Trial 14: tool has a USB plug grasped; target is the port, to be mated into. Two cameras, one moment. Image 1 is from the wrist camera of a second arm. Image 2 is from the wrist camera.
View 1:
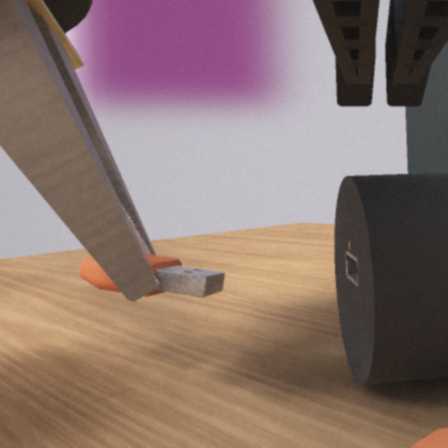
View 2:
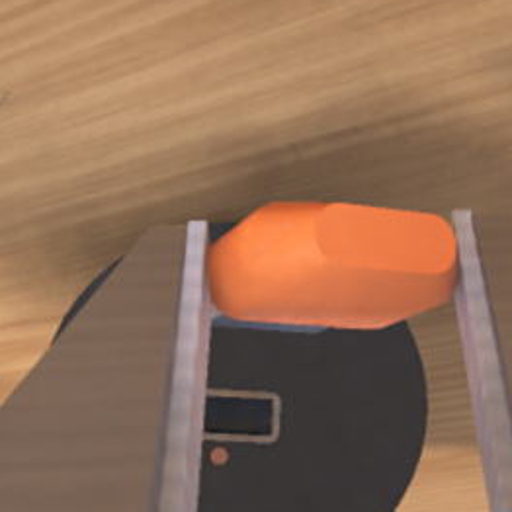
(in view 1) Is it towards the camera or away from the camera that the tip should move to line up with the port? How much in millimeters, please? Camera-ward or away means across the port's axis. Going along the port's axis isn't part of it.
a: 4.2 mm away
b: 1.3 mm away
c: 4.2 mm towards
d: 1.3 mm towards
c
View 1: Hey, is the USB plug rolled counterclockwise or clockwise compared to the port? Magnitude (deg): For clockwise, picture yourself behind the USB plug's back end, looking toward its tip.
4.3° counterclockwise
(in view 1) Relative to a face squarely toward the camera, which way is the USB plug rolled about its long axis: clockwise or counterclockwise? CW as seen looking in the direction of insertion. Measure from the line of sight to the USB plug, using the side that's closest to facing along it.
clockwise
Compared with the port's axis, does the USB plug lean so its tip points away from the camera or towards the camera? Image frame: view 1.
towards
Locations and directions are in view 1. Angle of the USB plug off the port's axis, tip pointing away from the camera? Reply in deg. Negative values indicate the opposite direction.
-16.9
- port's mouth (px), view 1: (351,267)
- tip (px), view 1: (215,284)
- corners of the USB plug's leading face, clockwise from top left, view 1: (206,276), (225,272), (222,291), (203,297)
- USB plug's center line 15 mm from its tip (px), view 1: (153,275)
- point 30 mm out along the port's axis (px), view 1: (218,276)
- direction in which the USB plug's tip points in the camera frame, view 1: [0.98, 0.11, -0.14]
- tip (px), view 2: (260,307)
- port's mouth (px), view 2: (222,415)
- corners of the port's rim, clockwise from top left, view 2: (173,393), (274,399), (271,436), (169,431)
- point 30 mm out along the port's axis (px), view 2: (219,330)
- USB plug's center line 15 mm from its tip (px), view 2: (317,276)
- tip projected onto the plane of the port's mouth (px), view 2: (255,397)
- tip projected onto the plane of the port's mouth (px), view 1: (349,275)
